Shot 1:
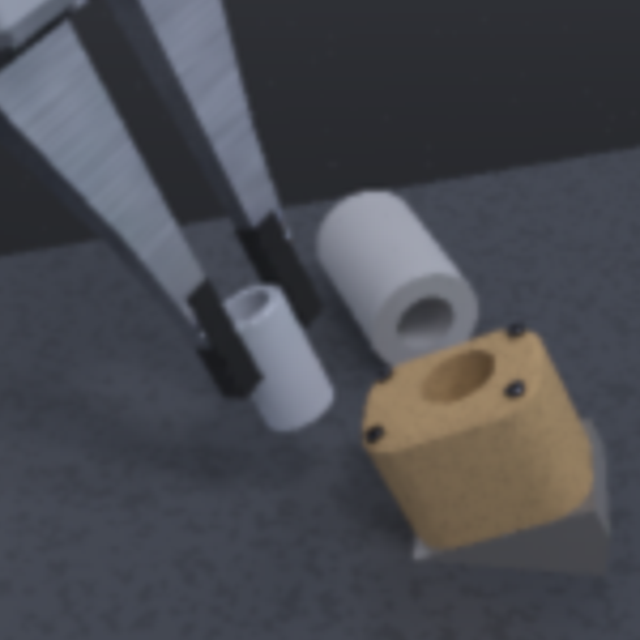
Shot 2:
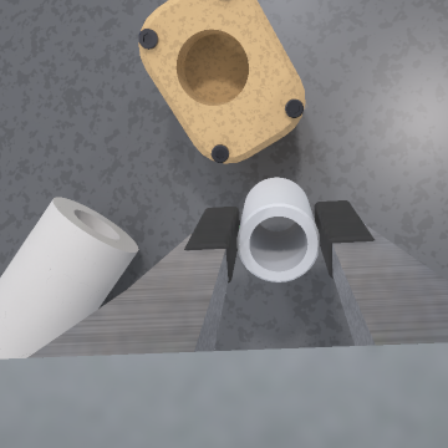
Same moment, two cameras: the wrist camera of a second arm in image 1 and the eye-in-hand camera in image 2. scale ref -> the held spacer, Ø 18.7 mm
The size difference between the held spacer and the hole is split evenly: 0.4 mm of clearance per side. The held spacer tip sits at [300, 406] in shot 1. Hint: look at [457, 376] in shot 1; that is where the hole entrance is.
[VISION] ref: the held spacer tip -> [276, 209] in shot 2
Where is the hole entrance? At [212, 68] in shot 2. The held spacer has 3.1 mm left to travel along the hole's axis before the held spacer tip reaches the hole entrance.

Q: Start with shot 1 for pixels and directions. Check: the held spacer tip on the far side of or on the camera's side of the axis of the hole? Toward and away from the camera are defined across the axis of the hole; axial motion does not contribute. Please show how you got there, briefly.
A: Leading end at [300, 406], hole at [457, 376]
Gap along the axis ≈ 3.1 mm
Pushed straight in, it lands at [305, 415]
Its miss has a component of 42.2 px away from the camera
Scale that way ≈ 2.07 px/mm
Offset = 42.2 / 2.07 = 20.4 mm
So: far side
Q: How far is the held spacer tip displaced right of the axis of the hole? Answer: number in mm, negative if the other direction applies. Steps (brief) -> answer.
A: Leading end at [300, 406], hole at [457, 376]
Gap along the axis ≈ 3.1 mm
Pushed straight in, it lands at [305, 415]
Its miss has a component of 151.1 px left
Scale that way ≈ 4.05 px/mm
Offset = 151.1 / 4.05 = 37.3 mm
So: -37.3
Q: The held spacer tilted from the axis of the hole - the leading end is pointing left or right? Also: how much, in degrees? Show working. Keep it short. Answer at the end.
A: Leading end at [300, 406]
30 mm back along its center line: [247, 312]
If it were straight, that would be at [243, 314]
The difference has a component of 5.1 px right
At about 4.12 px/mm, that's 5.1 / 4.12 = 1.2 mm
Its back end leans asin(1.2 / 30) = 2° that way, so its leading end points left
So: left, 2 deg
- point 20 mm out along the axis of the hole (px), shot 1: [423, 312]
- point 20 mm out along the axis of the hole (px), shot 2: [205, 67]
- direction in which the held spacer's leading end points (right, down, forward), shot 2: [0.04, -0.28, 0.96]
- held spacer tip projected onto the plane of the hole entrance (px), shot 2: [276, 206]
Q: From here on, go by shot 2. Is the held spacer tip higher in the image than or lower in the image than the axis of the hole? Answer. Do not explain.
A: lower
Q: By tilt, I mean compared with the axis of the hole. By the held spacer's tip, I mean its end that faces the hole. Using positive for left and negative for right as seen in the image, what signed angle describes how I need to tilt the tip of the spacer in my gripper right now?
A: 2°
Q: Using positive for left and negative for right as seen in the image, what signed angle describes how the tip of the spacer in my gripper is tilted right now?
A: -2°
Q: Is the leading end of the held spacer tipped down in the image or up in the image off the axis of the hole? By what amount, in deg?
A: down, 1 deg
